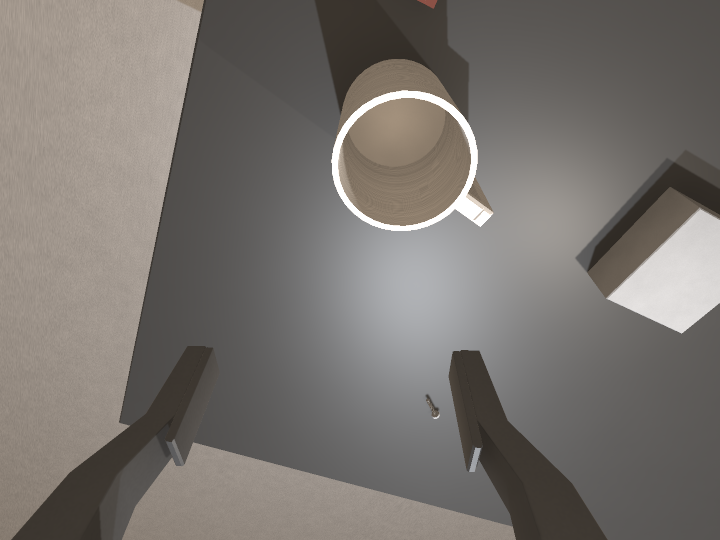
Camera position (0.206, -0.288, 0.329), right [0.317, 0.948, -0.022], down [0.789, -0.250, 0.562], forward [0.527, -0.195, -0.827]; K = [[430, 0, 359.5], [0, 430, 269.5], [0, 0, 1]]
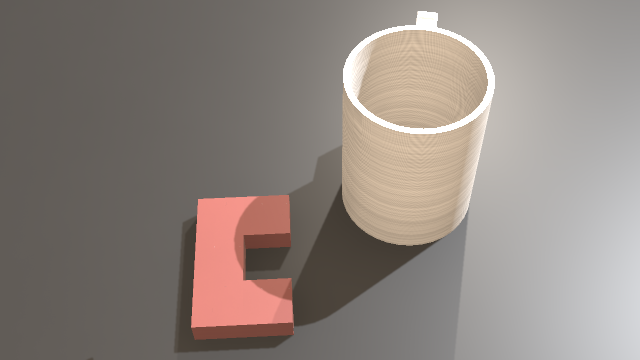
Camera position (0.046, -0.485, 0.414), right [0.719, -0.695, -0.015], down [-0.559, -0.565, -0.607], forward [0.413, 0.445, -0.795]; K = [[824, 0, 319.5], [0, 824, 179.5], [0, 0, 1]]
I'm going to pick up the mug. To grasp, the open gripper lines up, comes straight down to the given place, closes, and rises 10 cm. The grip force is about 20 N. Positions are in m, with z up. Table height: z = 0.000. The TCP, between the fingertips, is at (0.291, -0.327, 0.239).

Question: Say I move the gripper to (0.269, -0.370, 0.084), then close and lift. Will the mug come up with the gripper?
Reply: No
